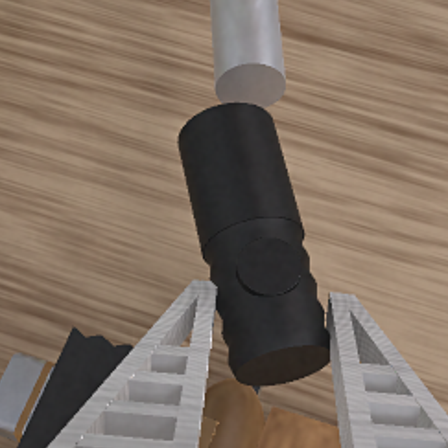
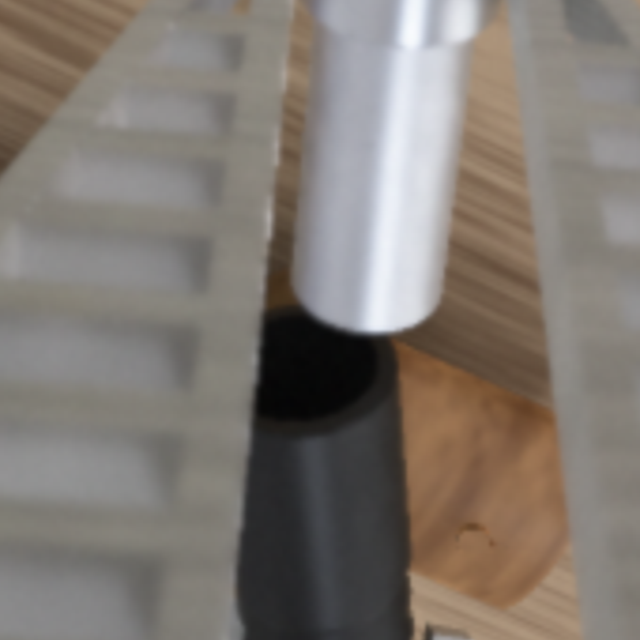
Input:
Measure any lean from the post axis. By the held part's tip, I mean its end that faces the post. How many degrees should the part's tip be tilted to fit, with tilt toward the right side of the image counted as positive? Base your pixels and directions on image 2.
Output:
8°

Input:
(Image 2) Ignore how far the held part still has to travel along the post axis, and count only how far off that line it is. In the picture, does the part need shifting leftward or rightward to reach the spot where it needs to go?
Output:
It needs shifting rightward.
